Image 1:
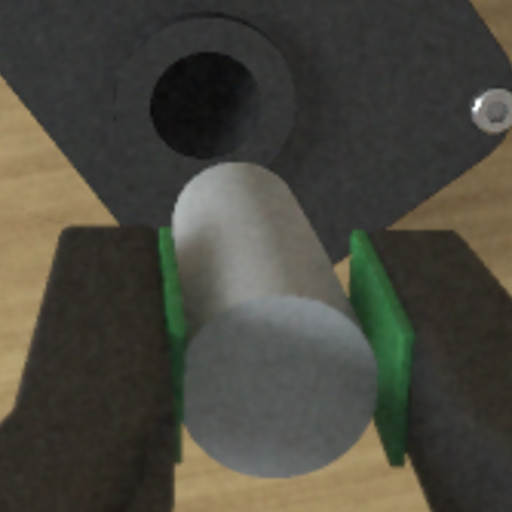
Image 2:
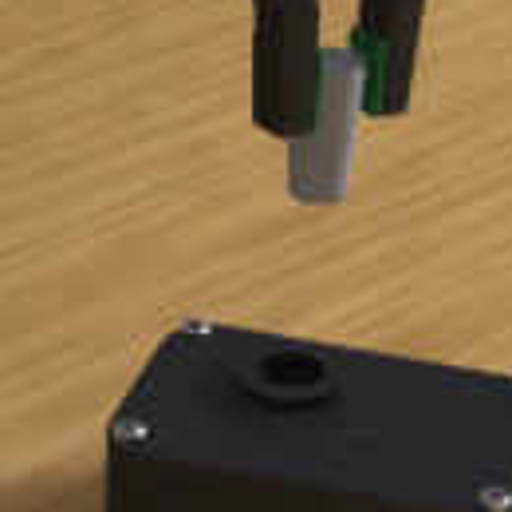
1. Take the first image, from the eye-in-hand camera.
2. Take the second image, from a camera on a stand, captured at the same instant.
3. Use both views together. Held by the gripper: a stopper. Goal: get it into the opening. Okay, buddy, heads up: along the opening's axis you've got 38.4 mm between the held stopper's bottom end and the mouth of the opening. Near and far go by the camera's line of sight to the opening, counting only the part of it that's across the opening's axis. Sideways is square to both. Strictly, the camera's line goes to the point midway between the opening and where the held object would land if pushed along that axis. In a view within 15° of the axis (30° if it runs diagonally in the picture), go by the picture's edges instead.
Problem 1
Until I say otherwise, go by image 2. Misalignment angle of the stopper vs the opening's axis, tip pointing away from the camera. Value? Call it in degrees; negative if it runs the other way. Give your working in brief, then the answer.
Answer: If it were straight, the stopper would be seen about 64° from end-on
It's seen about 67° from end-on
Its back end leans 67 - 64 = 3° away from the camera, so its tip points toward the camera
=> -3
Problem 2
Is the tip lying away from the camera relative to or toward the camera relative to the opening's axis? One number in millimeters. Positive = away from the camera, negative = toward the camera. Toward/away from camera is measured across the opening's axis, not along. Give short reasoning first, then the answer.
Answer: Image 2: tip at [316, 192], opening at [290, 369]
Image 1: tip at [235, 221], opening at [205, 105]
Let g be the gap along the axis, d the offset away from image 2's camera, and s the offset to the right in image 2
s ≈ 3.3 mm
In image 2 it looks 33.7 mm out along the axis: 0.87 g + 0.5 d = 33.7
In image 1 it looks -2.1 mm across the axis (right is positive): -0.91 d - 0.42 s = -2.1
Solving: g = 38.3 mm, d = 0.8 mm
=> +0.8
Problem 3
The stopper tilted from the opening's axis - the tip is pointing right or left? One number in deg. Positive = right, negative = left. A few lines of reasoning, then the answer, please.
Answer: Tip at [316, 192]
20 mm back along its center line: [325, 95]
If it were straight, that would be at [321, 97]
The difference has a component of 3.9 px right
At about 5.22 px/mm, that's 3.9 / 5.22 = 0.7 mm
Its back end leans asin(0.7 / 20) = 2° that way, so its tip points left
=> -2
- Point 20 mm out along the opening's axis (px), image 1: [233, 164]
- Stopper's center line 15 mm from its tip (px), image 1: [256, 301]
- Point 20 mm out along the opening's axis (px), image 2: [295, 279]
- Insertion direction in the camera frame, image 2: [-0.05, 0.94, 0.34]
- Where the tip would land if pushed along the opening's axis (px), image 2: [307, 368]
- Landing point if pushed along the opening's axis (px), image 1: [181, 94]
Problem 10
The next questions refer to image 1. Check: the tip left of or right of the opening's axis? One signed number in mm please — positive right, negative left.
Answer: -2.2
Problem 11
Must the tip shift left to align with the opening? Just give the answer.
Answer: No
